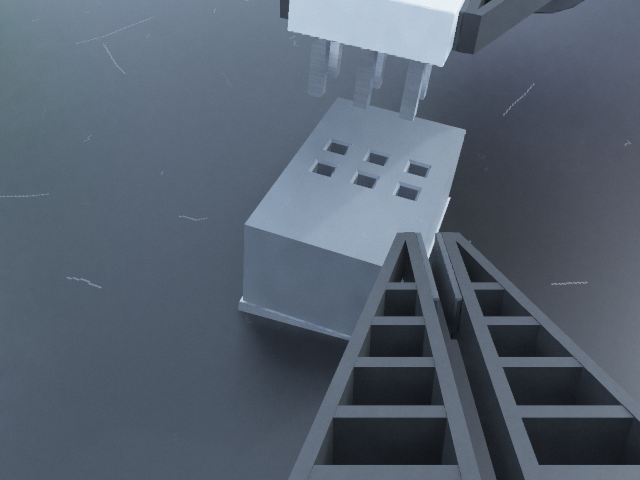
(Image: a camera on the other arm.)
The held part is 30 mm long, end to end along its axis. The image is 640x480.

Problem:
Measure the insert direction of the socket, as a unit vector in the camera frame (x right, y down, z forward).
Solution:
[-0.09, 0.76, 0.65]
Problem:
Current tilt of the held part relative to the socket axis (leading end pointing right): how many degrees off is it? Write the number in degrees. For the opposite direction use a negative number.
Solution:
-0.2
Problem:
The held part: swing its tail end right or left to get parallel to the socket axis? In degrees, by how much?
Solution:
Left, 0.2 deg
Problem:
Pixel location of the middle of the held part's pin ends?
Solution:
(367, 94)
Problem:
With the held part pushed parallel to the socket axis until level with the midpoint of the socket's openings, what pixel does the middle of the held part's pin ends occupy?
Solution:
(356, 167)
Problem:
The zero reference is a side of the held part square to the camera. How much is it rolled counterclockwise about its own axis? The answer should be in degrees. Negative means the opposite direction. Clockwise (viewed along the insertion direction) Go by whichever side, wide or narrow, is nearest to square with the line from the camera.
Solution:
-11.9
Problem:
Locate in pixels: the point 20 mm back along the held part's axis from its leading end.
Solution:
(379, 19)
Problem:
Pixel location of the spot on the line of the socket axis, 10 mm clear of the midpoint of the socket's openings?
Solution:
(376, 137)
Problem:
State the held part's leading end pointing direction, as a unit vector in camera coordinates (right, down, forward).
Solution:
[-0.09, 0.76, 0.64]
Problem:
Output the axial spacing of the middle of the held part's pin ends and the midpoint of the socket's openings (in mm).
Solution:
23 mm
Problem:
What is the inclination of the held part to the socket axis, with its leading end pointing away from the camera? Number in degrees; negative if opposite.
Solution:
-0.3
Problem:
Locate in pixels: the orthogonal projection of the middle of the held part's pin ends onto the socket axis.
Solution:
(383, 95)
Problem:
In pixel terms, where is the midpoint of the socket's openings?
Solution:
(371, 168)
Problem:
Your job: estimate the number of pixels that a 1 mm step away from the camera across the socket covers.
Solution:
2.0
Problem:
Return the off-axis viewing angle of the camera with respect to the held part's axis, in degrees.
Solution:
62.6 deg
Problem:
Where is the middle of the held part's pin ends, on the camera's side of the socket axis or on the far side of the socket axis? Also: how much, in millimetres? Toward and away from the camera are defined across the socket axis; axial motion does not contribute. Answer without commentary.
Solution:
Camera's side, 1 mm
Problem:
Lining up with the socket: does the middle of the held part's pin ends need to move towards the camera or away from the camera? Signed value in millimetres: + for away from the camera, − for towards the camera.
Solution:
1
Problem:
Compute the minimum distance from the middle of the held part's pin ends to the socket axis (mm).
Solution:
4 mm
